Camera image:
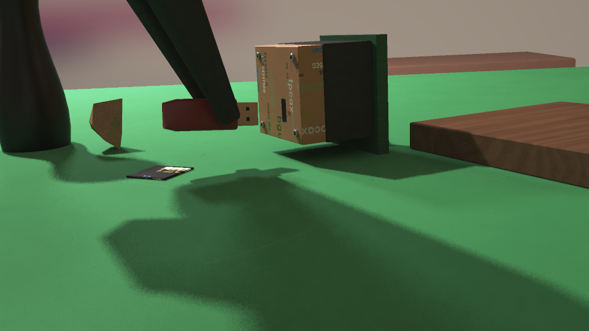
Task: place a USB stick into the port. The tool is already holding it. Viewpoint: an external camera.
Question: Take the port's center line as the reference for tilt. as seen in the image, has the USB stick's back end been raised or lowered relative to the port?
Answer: it's been raised.
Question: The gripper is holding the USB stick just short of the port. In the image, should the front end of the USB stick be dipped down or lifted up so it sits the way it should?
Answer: up
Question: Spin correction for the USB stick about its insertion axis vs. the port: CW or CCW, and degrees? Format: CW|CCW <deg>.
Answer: CW 8
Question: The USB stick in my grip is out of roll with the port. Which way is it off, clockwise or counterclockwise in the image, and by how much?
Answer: Counterclockwise, by 8°.
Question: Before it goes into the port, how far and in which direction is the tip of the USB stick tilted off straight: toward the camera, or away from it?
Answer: 3° toward the camera
